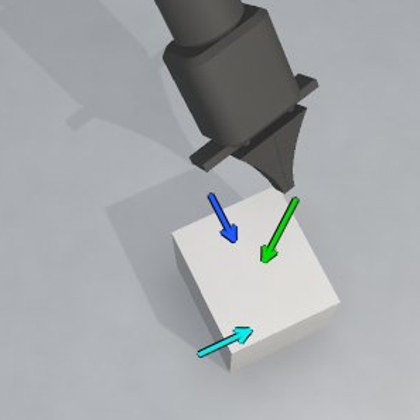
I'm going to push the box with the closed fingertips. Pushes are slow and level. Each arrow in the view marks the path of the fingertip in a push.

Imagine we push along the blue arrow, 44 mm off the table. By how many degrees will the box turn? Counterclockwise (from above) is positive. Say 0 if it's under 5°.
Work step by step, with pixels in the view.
The push goes from (210, 195) to (233, 239).
In the view, it goes mostly down.
The center of mass is at (252, 282).
The push's line passes through the center of mass.
Pushing down, through the center of mass, slides it with almost no turn.
Answer: 0
